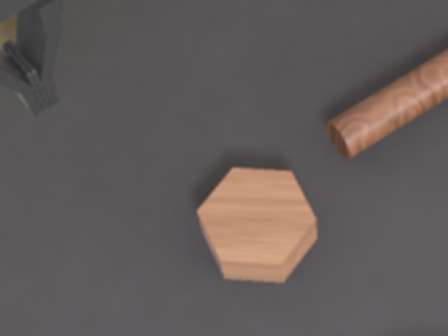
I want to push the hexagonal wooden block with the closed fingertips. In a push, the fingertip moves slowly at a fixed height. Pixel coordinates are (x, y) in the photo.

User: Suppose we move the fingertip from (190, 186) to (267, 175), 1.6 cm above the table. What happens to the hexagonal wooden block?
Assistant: It slides, and turns clockwise by about 35° (seen from above).
